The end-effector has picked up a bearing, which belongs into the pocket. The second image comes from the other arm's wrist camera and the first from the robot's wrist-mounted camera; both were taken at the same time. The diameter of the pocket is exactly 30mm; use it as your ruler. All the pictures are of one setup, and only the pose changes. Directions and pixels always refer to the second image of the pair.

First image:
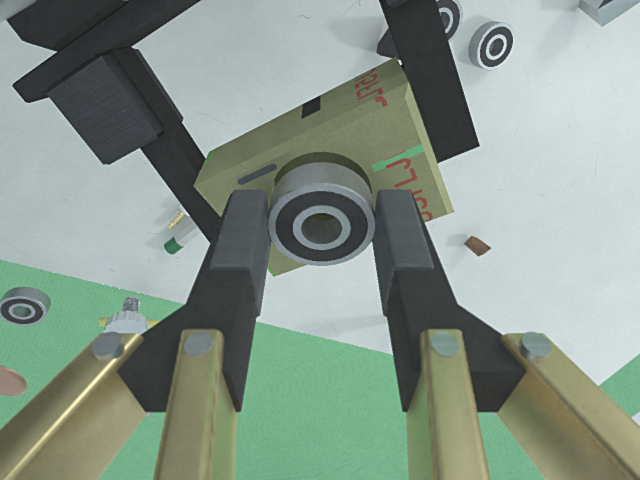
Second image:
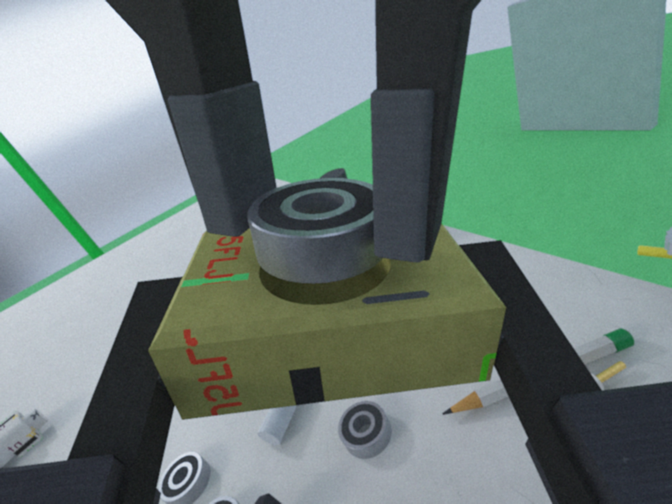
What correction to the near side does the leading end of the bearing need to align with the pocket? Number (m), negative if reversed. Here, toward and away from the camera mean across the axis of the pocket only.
0.000
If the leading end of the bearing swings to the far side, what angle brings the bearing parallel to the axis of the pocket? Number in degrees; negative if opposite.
0.0
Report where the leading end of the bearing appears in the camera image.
(322, 244)
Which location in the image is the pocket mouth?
(324, 262)
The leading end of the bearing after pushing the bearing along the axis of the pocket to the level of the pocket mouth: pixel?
(324, 262)

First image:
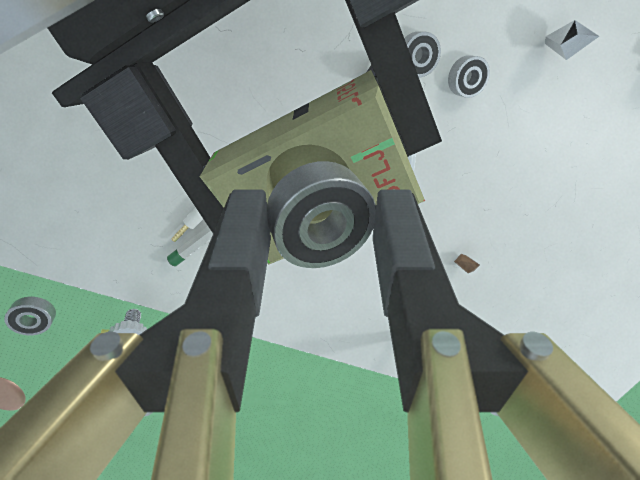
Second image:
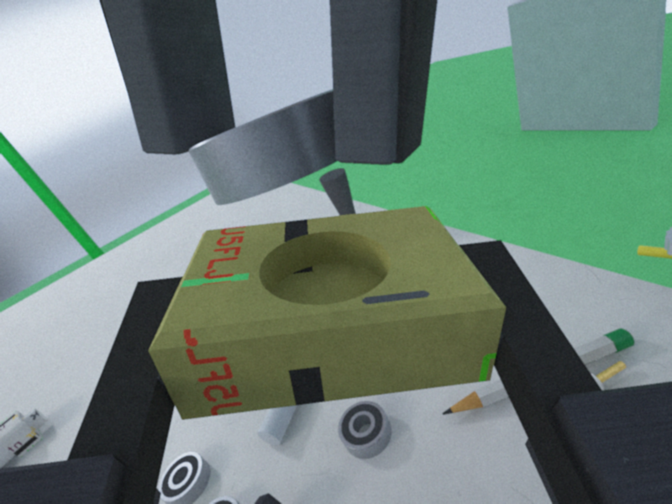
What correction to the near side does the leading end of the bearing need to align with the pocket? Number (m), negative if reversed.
-0.003
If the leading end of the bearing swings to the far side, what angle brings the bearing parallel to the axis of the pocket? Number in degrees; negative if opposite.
11.0
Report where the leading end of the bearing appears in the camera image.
(289, 171)
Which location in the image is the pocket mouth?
(324, 262)
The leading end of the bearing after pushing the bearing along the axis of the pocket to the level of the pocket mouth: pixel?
(304, 273)

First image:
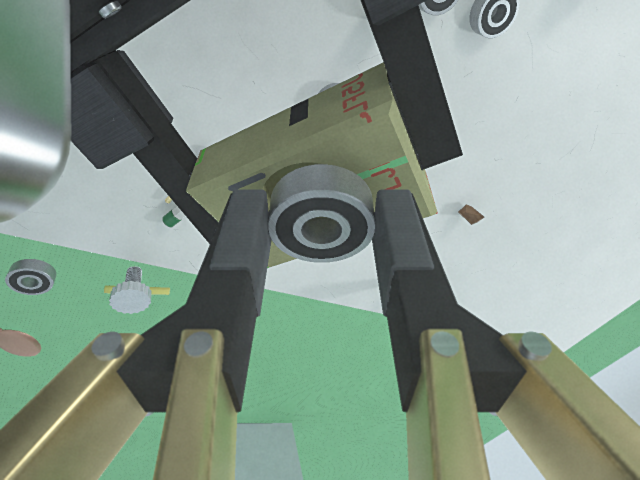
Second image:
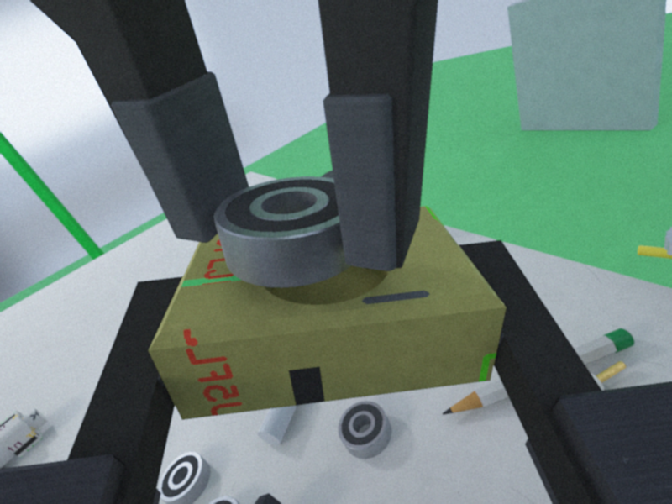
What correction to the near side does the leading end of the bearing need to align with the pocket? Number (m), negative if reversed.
-0.003
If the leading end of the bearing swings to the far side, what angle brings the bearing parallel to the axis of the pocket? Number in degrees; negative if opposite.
0.0
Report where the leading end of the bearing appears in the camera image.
(295, 245)
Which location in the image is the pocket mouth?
(324, 262)
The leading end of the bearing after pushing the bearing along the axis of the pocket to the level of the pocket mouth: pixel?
(300, 272)

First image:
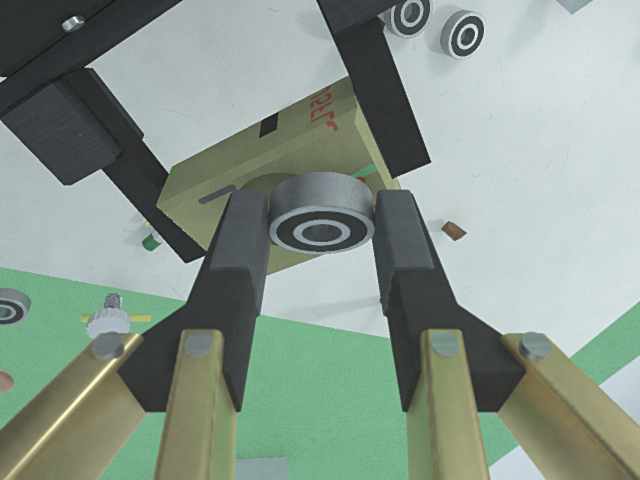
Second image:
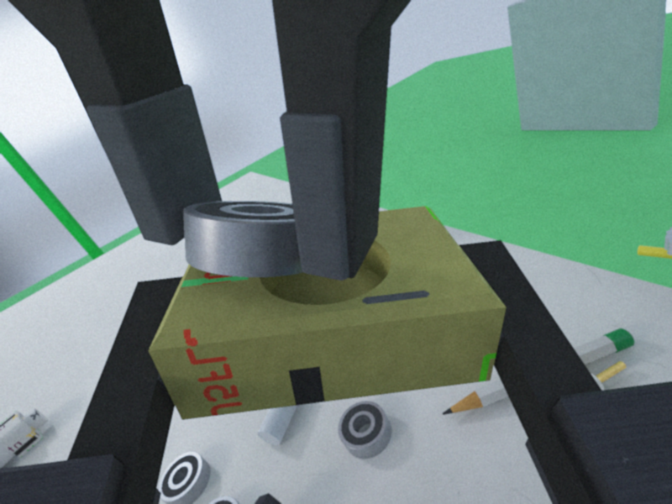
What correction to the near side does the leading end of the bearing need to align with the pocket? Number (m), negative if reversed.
0.000
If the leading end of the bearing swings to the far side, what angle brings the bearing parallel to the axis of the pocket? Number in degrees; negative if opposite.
15.2
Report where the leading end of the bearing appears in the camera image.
(258, 255)
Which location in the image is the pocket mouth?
(324, 262)
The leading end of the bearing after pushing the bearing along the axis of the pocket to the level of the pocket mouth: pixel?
(262, 273)
